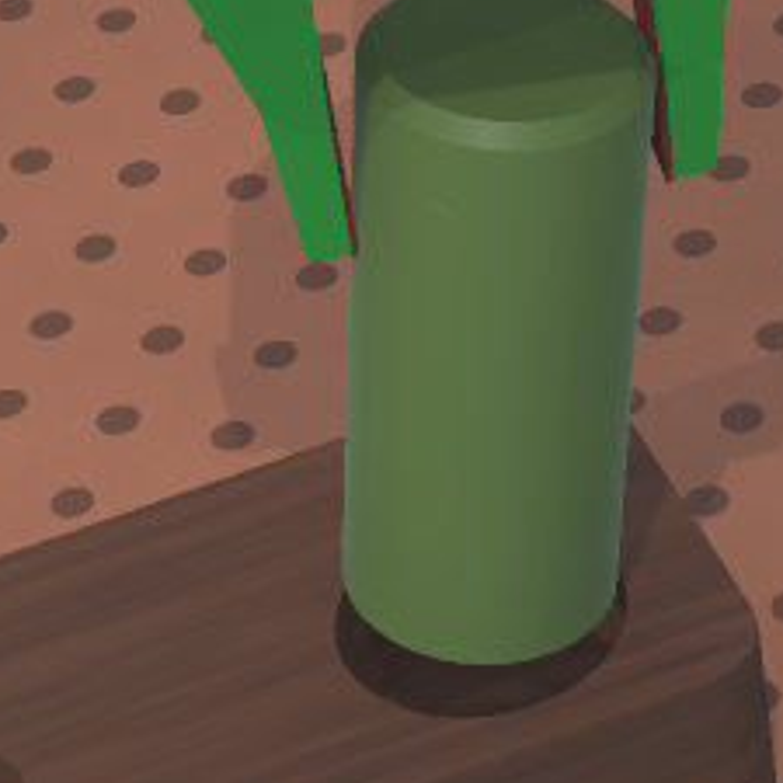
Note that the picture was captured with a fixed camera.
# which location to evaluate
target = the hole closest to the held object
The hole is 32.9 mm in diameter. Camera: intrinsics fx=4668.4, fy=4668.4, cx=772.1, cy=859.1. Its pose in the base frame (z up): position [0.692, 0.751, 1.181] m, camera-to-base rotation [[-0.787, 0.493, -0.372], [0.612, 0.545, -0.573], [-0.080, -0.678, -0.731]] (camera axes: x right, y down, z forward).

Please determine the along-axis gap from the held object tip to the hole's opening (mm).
4.5

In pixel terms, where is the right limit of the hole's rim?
(626, 588)

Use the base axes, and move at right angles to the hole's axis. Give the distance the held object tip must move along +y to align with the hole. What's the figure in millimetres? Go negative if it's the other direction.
-0.4

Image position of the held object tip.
(479, 585)

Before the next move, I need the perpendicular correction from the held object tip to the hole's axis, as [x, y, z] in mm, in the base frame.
[0.2, -0.4, 0.0]

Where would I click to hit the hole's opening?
(481, 613)

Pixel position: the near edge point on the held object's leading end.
(493, 665)

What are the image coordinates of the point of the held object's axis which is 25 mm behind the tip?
(488, 409)

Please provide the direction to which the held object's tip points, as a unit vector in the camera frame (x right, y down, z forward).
[-0.08, 0.71, 0.70]

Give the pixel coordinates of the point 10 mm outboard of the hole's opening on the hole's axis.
(469, 547)

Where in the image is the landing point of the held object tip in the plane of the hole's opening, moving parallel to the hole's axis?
(484, 614)

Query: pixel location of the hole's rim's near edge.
(498, 715)

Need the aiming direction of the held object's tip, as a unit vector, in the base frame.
[0.15, -0.07, -0.99]

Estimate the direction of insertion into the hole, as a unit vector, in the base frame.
[0.00, 0.00, -1.00]

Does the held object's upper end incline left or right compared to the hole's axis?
Right

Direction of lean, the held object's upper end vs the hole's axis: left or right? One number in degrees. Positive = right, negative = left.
9.6

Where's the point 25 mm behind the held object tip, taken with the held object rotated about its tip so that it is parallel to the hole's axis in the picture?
(450, 416)
